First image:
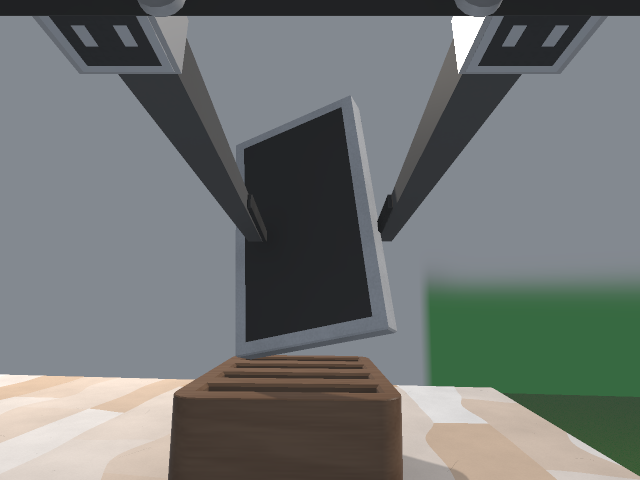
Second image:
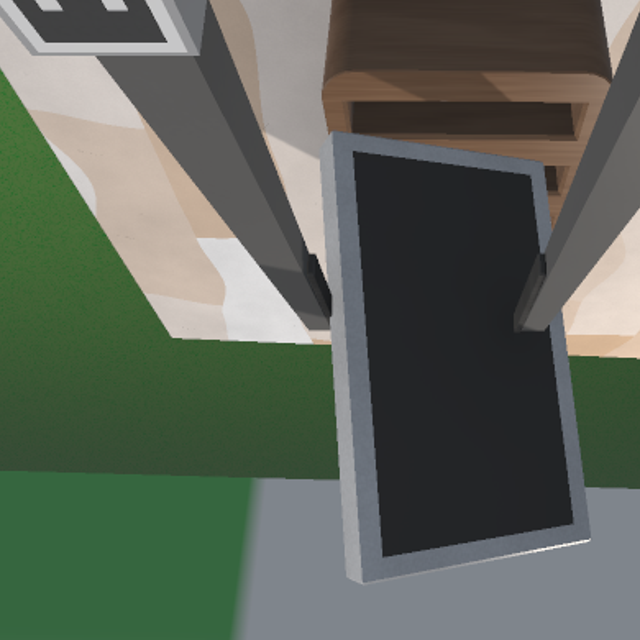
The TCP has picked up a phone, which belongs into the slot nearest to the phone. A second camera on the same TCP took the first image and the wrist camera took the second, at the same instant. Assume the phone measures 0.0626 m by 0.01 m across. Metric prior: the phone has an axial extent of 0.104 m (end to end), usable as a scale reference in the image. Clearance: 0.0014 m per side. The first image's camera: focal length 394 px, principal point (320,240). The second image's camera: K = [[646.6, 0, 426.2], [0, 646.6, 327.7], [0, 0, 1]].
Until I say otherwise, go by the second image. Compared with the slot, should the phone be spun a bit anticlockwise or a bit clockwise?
anticlockwise

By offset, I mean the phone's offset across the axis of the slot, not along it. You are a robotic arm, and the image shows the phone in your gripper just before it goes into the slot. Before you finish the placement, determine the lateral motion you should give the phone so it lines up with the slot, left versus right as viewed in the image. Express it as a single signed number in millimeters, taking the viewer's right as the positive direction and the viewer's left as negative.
+7.4 mm

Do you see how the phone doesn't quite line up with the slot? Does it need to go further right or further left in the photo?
It needs to go further right.

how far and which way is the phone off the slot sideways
7.4 mm left

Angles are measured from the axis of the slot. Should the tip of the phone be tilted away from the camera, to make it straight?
Yes

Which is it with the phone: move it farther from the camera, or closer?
Move it farther from the camera, 4.6 mm.

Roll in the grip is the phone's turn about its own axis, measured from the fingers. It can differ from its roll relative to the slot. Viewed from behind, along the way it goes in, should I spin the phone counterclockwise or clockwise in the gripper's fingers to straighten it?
counterclockwise

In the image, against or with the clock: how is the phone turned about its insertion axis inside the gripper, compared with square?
with the clock

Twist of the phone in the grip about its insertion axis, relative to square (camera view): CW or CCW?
CW

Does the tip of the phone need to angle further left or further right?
Further right

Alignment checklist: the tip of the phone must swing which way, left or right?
right

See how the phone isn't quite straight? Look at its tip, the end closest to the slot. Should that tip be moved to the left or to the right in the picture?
Right
